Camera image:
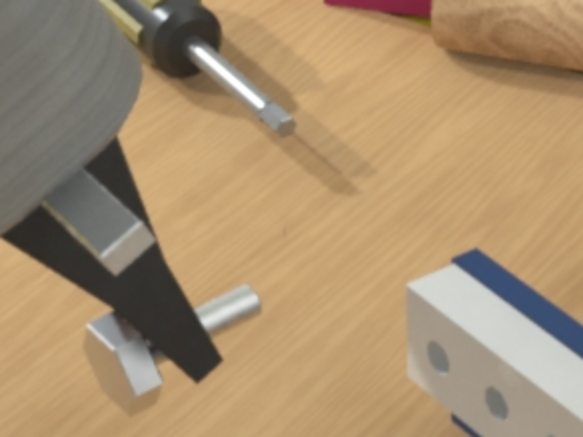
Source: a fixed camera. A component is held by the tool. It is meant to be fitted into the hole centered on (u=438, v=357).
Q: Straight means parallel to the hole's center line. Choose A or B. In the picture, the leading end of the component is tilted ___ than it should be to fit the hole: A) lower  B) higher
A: B

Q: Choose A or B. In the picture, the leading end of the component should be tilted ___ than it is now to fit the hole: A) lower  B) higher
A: A

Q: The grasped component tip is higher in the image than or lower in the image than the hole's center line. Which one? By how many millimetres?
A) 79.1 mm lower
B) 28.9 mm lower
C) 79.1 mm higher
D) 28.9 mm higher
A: D

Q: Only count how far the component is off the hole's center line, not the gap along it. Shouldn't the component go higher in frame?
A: No

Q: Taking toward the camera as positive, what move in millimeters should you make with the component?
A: 28.5 mm

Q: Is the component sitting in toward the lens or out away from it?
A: out

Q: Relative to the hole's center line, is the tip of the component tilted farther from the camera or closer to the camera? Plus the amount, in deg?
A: closer, 3 degrees

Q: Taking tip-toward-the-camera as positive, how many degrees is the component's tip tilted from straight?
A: 3 degrees
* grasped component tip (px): (253, 299)
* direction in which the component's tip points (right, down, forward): [0.76, -0.46, 0.47]
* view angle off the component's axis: 68 degrees
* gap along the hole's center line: 22.2 mm
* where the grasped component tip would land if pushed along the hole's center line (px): (333, 265)
